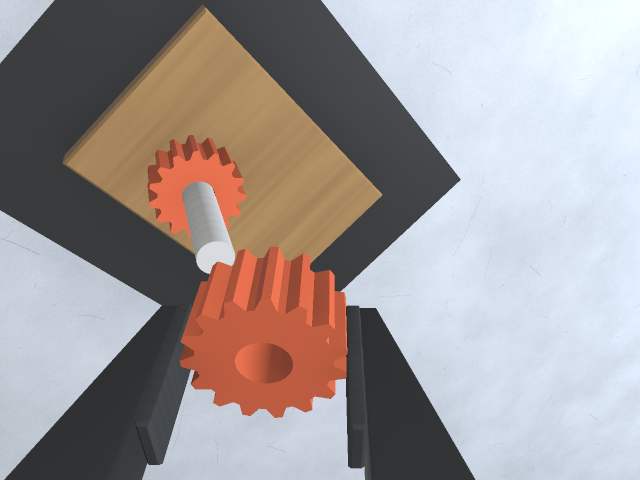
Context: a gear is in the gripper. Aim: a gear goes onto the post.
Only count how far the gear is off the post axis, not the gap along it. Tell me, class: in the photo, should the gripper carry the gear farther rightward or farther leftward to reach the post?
It should carry it farther leftward.

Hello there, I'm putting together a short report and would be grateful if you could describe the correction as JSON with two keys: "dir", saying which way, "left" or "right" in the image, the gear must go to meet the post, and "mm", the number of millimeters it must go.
{"dir": "left", "mm": 7}

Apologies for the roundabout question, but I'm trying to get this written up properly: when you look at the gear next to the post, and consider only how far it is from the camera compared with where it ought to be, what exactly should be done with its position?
Move it farther from the camera

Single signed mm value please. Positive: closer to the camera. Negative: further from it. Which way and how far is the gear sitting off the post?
5

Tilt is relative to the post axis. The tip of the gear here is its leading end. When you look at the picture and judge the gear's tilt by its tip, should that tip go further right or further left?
The tip should go further left.
